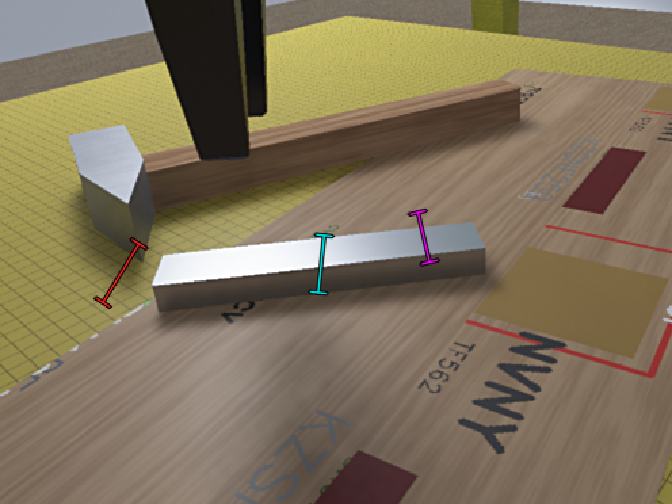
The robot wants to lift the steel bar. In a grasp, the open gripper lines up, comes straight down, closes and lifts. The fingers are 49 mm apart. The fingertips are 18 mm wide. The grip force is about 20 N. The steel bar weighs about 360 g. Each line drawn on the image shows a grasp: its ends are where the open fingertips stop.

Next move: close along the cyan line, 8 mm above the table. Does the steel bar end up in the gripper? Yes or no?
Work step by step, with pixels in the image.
Open fingertips: (324, 235) and (318, 292)
Way in: clear.
The fingers overlap it by 5 mm from their tips.
Width at the pads: 25 mm
Once gripped, the pads press on it head-on.
Weight: about 360 g
Center of mass: (323, 264), 1 mm horizontally from the middle of where it's gripped
The pads can hold that.
Answer: Yes
